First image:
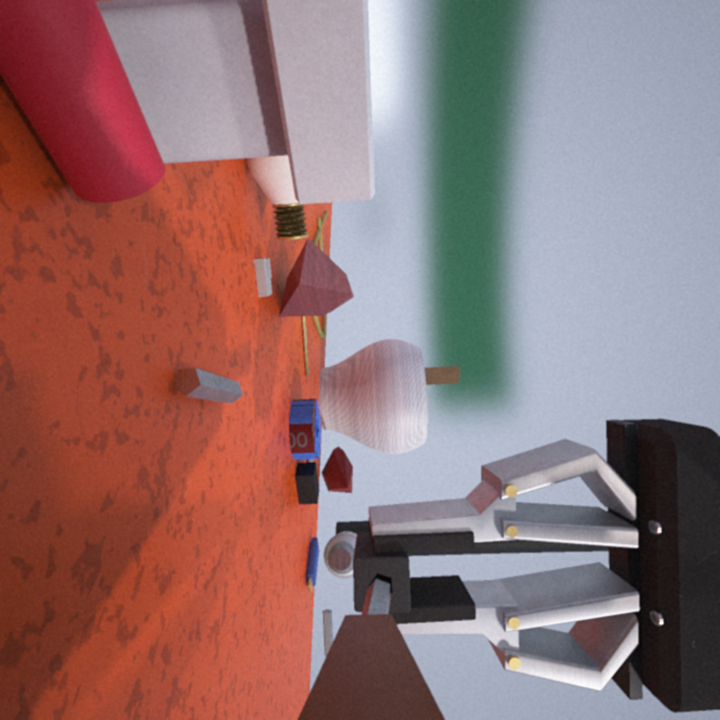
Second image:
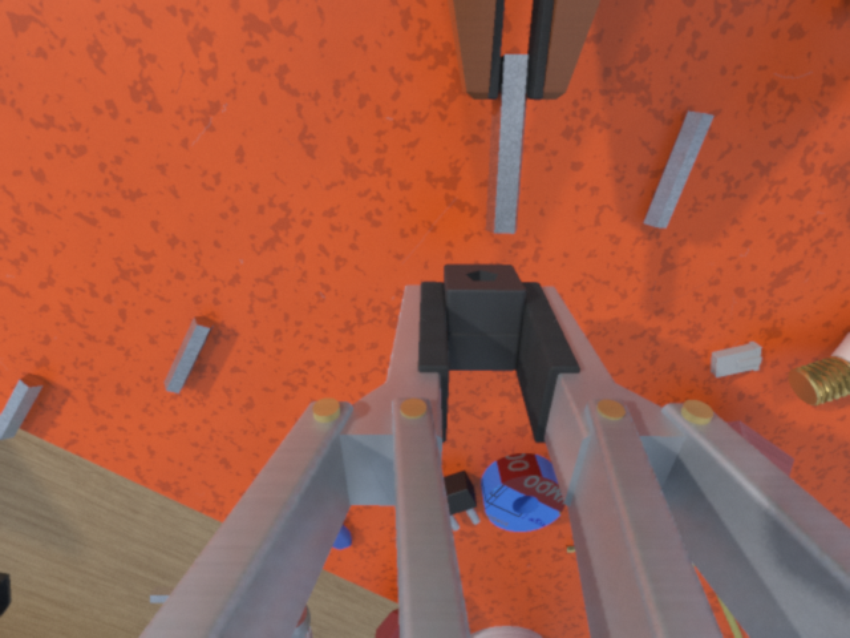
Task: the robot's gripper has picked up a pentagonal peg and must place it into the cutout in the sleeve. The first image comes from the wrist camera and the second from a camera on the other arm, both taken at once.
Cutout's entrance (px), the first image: [381, 585]
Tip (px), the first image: [379, 591]
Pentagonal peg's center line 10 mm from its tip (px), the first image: [376, 608]
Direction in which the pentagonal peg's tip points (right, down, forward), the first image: [0.15, -0.01, 0.99]
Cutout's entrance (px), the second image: [482, 276]
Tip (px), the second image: [502, 231]
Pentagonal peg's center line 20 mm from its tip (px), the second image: [507, 147]
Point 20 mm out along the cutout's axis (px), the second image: [487, 199]
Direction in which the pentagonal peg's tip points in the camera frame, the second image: [0.00, 0.94, 0.35]
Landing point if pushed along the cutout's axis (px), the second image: [498, 275]
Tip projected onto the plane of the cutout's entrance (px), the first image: [380, 573]
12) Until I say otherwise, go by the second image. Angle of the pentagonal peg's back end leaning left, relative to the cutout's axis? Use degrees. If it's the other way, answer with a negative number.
1
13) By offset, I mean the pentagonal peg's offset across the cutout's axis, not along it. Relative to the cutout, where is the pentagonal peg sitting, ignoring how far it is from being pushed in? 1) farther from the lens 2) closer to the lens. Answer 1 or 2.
1
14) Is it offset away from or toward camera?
Away
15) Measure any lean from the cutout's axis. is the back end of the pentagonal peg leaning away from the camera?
yes
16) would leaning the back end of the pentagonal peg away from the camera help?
no
